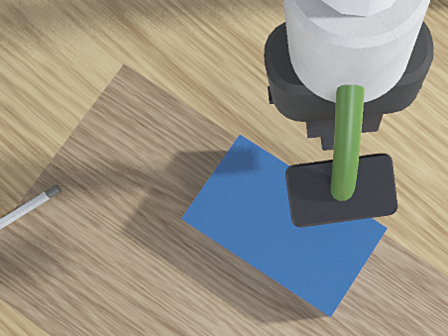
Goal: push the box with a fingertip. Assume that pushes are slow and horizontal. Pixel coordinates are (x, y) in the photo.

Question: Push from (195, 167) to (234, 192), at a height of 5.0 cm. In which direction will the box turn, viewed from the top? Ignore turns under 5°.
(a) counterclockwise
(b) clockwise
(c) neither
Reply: c
